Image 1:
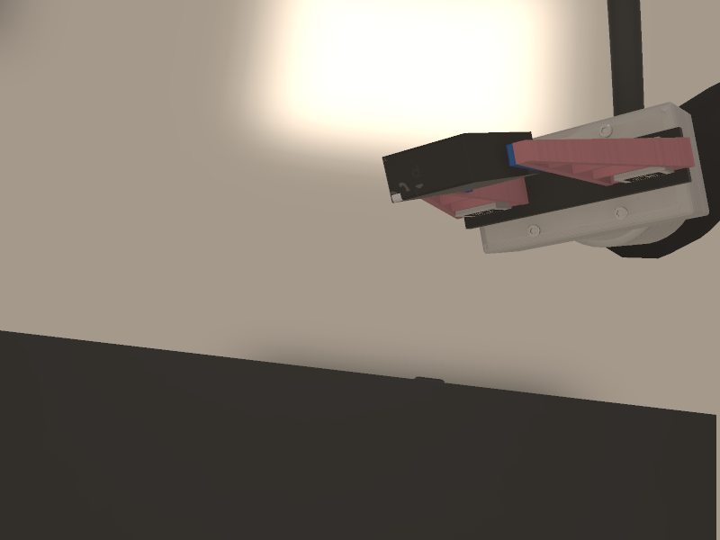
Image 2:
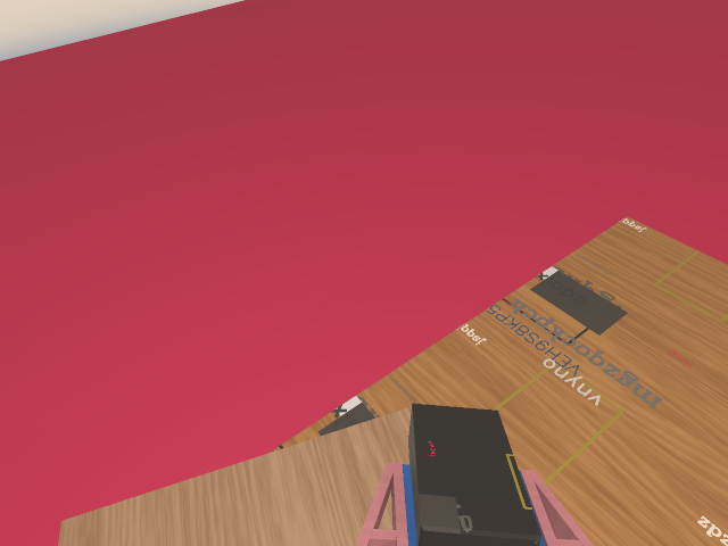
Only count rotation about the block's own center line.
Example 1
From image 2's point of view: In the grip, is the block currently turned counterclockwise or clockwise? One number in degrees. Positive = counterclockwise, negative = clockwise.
0
